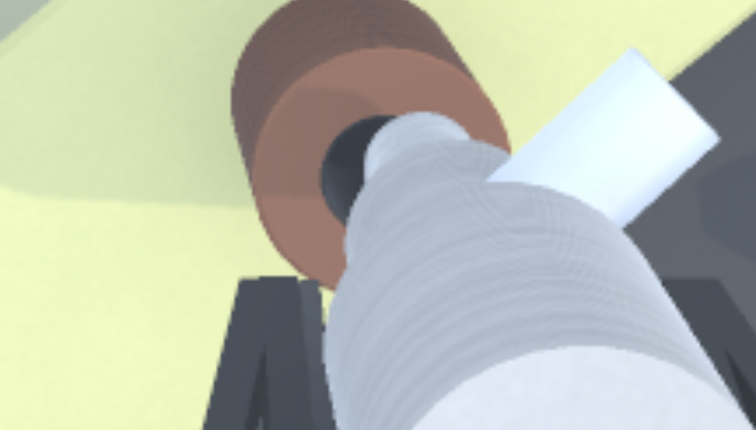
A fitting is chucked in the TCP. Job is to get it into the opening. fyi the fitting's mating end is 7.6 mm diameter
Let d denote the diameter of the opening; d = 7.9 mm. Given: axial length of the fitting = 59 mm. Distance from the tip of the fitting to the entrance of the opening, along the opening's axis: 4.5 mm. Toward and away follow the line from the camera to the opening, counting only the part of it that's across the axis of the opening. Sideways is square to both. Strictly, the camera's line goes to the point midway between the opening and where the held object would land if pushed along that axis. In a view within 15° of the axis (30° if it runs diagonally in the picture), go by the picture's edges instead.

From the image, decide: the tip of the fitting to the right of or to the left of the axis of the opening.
right
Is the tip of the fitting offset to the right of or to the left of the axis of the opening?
right
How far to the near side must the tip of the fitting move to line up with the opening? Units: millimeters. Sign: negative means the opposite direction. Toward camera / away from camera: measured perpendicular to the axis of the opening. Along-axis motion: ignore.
-0.9
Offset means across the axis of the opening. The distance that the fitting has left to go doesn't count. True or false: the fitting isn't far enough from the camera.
True
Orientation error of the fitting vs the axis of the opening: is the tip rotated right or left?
right
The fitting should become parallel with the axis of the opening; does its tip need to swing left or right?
left
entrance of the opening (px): (383, 176)
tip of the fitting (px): (420, 166)
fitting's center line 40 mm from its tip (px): (511, 385)
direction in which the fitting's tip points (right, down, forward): [-0.01, -0.18, 0.98]
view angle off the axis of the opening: 17°
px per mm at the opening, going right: 14.7
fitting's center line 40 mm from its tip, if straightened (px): (531, 377)
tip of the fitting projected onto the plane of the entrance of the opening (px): (411, 148)
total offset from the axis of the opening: 2.7 mm
